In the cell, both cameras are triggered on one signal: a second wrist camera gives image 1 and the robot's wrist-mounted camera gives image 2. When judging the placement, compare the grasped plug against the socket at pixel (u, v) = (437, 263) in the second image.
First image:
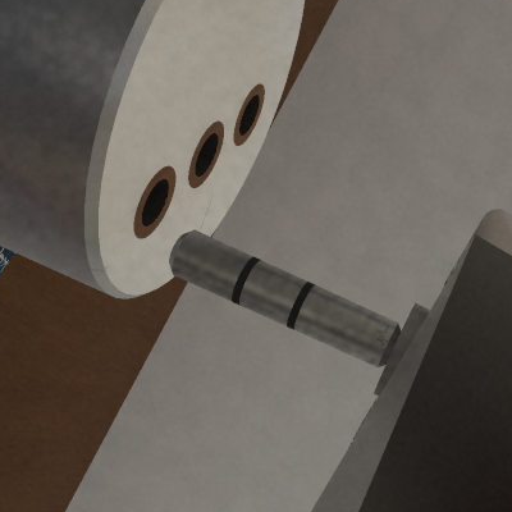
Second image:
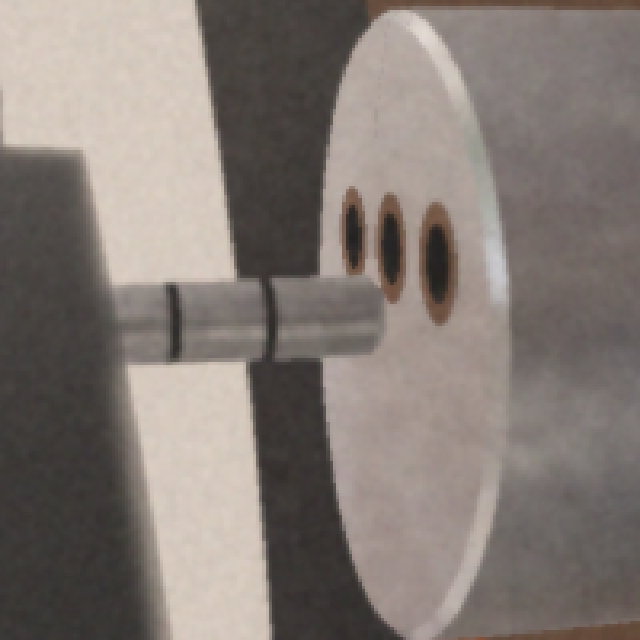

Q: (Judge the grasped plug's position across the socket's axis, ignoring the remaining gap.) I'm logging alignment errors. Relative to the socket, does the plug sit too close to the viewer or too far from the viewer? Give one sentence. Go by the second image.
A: It sits too close to the viewer.
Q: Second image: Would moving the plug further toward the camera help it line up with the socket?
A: No
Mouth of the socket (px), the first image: [155, 202]
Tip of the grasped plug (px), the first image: [178, 249]
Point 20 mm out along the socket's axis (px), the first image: [289, 263]
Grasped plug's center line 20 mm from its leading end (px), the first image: [323, 315]
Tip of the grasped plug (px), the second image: [378, 315]
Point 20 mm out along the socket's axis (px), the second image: [217, 271]
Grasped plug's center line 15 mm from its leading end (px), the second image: [195, 322]
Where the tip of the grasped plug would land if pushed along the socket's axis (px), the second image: [473, 311]
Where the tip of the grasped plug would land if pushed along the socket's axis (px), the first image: [117, 222]
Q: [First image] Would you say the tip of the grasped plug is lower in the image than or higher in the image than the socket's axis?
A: Lower
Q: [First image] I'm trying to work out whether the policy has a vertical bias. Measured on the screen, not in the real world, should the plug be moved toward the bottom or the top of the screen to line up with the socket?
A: Top
